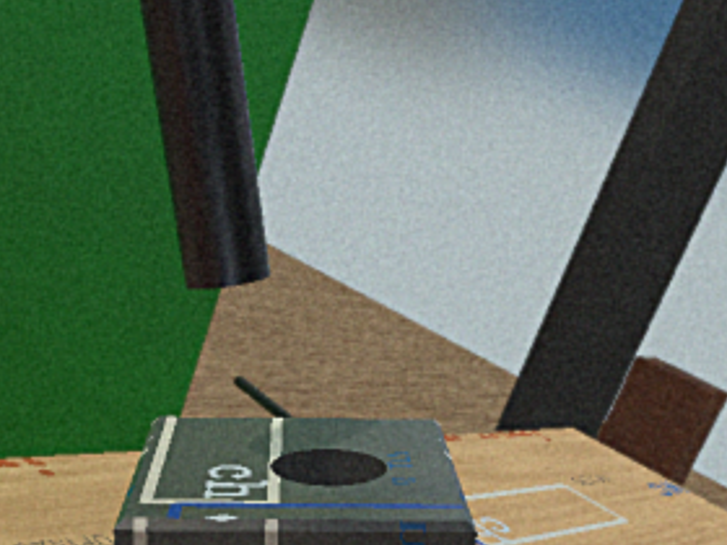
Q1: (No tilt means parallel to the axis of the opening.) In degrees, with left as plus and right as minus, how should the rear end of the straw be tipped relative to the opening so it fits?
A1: -8°
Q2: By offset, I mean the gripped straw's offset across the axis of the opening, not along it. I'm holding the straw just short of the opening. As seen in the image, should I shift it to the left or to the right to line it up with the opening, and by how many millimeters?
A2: To the right, 10.1 mm
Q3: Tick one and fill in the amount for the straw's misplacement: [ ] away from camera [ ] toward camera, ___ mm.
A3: Away from camera, 1.9 mm
